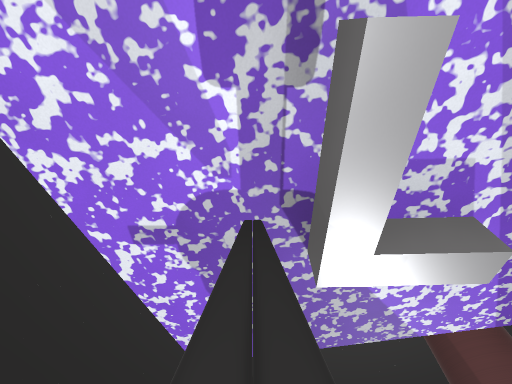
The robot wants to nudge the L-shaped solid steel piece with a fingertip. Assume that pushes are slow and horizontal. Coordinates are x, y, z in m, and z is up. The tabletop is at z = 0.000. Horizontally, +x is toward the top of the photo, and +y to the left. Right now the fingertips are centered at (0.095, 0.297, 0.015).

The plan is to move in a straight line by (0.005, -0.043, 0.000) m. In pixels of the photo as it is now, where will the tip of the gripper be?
(358, 219)

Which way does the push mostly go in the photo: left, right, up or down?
right

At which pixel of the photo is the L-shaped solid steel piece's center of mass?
(380, 209)

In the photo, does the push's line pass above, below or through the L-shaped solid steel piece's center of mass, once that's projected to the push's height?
Through it

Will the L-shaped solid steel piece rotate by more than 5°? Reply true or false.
false
